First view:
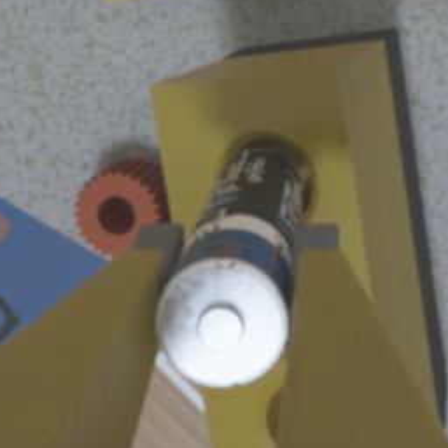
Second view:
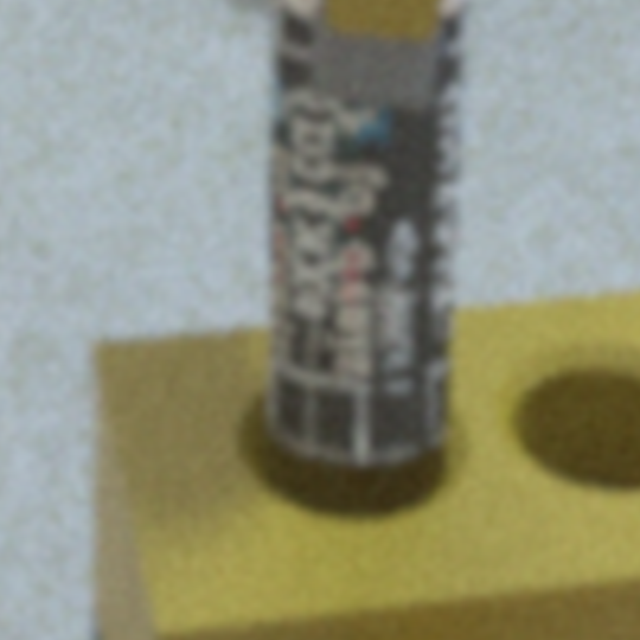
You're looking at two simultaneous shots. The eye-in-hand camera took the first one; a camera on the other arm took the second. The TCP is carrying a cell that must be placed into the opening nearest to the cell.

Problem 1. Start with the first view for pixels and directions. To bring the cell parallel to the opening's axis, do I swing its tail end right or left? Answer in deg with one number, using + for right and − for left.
-17.1

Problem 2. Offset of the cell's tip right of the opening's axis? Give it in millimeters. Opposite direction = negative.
0

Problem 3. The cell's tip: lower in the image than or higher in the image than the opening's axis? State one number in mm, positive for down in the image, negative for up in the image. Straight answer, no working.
0

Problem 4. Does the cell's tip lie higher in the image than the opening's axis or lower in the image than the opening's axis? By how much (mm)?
0 mm
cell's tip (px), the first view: (259, 191)
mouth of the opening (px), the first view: (265, 186)
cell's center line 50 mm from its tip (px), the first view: (233, 283)
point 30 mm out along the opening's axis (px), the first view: (204, 233)
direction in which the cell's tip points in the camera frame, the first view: [0.00, -0.13, 0.99]
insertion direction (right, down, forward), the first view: [0.29, -0.14, 0.95]
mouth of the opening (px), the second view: (353, 441)
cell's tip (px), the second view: (358, 424)
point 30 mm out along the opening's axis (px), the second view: (371, 204)
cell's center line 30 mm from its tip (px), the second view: (365, 140)
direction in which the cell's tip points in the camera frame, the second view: [-0.02, 0.91, 0.42]
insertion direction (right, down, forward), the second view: [-0.05, 0.75, 0.66]
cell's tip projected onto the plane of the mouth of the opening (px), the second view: (357, 443)
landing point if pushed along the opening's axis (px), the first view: (264, 187)
